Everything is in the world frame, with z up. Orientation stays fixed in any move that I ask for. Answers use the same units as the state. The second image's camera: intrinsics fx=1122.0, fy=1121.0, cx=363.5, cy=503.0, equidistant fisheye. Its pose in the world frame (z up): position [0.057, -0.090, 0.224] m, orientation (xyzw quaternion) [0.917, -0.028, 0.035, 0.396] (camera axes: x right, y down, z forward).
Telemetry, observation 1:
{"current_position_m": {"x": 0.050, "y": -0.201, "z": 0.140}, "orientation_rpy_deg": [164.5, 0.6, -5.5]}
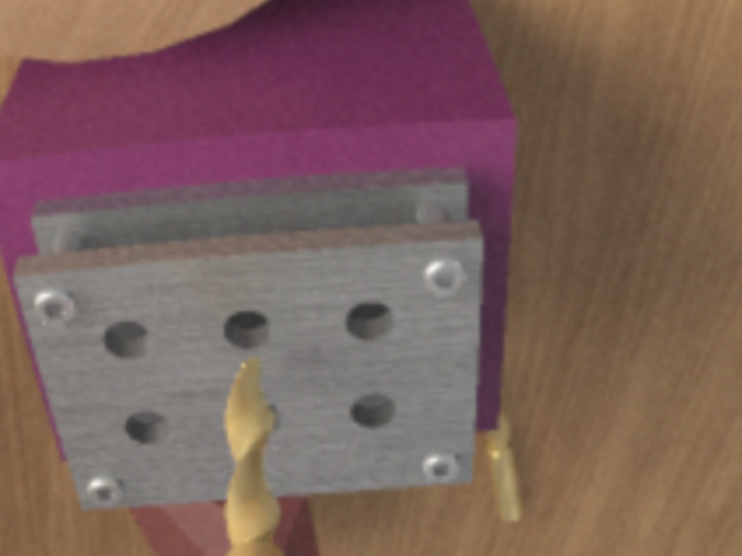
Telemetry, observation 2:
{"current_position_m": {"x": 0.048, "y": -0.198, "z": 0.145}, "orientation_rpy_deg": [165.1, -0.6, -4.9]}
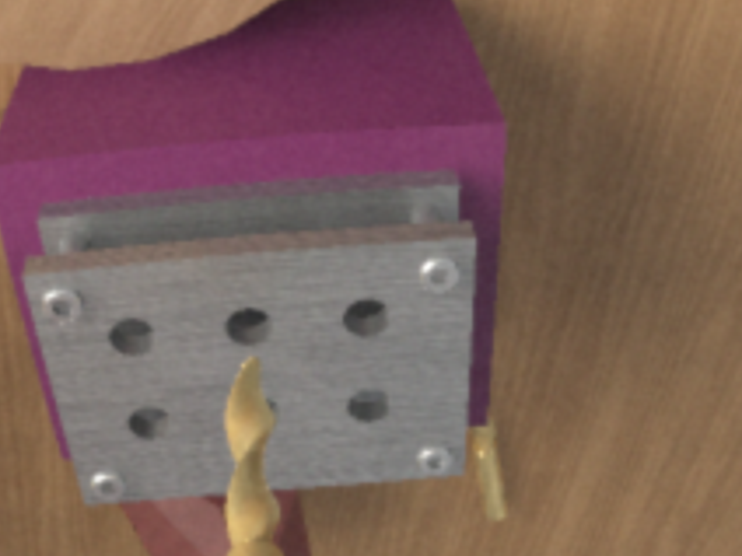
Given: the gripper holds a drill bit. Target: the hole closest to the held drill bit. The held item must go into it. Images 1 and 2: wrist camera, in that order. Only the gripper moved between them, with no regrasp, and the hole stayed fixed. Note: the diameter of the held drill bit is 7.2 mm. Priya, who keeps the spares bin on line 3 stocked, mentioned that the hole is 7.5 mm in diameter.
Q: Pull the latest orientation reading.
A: [165.1, -0.6, -4.9]
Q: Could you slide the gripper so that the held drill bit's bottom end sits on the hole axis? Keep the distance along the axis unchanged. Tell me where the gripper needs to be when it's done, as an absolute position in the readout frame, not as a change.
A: {"x": 0.048, "y": -0.198, "z": 0.145}
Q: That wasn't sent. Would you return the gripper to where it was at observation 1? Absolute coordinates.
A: {"x": 0.050, "y": -0.201, "z": 0.140}
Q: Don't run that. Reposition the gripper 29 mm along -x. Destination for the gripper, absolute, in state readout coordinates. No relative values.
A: {"x": 0.019, "y": -0.198, "z": 0.145}
